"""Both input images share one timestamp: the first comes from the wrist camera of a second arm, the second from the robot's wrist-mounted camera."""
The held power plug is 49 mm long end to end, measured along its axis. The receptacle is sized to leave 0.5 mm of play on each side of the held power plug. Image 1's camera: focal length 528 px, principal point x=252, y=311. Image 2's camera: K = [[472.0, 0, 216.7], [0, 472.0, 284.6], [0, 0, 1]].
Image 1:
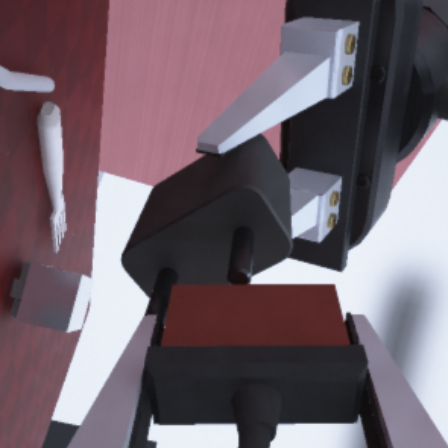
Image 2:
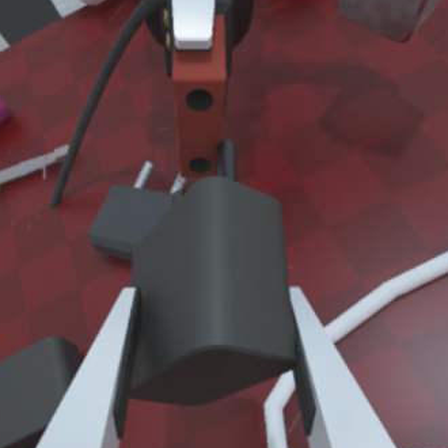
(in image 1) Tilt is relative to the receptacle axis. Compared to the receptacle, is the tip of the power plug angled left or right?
Left.

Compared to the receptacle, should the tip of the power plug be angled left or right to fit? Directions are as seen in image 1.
Right.

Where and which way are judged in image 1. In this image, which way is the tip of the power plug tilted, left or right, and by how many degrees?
Left, 3 degrees

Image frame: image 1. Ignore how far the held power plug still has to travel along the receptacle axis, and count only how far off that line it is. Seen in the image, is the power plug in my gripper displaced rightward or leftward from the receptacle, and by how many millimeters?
Leftward, 10.7 mm
